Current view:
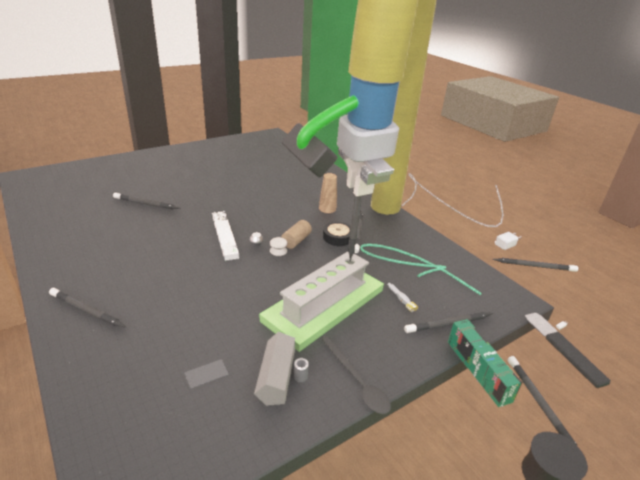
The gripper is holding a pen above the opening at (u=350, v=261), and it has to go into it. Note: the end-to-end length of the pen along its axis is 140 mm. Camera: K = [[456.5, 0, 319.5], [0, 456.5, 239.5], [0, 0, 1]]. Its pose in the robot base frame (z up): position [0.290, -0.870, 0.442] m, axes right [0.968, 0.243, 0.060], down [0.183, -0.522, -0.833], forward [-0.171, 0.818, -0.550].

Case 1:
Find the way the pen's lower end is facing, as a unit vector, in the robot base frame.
[0.00, 0.00, -1.00]
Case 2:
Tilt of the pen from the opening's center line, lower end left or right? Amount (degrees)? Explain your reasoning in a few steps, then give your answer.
Lower end at (350, 261)
50 mm back along its center line: (353, 231)
If it were straight, that would be at (353, 231)
The difference has a component of 0.2 px right
At about 0.75 px/mm, that's 0.2 / 0.75 = 0.3 mm
Its top leans asin(0.3 / 50) = 0° that way
Final answer: 0°
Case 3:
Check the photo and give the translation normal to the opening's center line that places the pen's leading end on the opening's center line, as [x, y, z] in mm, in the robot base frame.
[-2.4, 20.1, 0.0]
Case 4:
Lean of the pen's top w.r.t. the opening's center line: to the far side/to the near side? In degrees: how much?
0°
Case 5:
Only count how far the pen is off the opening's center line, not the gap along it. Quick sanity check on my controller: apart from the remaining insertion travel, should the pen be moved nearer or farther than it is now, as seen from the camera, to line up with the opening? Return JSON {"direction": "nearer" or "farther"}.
{"direction": "farther"}
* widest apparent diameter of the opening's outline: 10 px
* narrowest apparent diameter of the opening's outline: 6 px
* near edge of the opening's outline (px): (349, 264)
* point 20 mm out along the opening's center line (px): (351, 249)
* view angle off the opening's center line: 54°
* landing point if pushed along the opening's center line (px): (349, 269)
